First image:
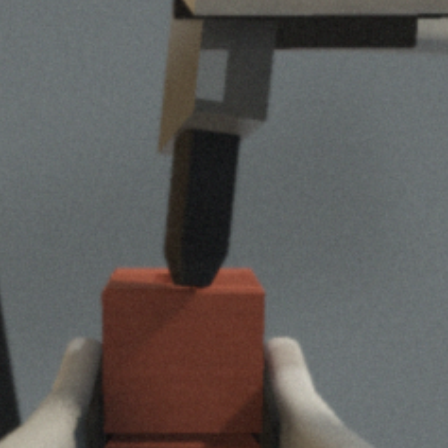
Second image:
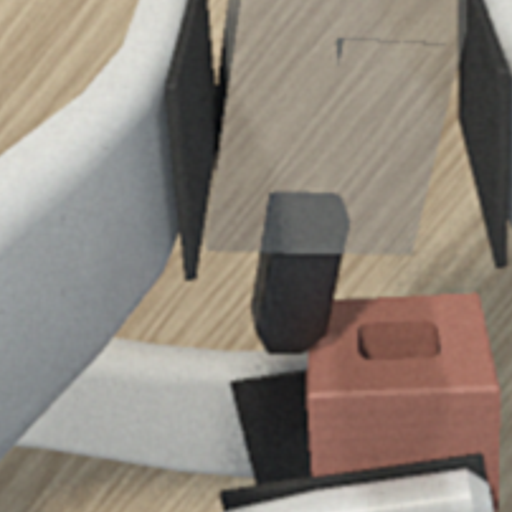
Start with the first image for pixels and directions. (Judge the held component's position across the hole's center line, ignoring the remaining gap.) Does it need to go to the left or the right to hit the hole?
left
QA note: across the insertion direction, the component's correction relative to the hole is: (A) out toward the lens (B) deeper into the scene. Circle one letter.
B
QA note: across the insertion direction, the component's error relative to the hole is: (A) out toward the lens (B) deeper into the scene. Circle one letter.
A
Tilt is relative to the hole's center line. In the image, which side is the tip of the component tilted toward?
Left
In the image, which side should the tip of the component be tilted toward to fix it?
Right
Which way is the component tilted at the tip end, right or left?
Left
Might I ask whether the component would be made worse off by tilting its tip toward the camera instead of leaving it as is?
Yes
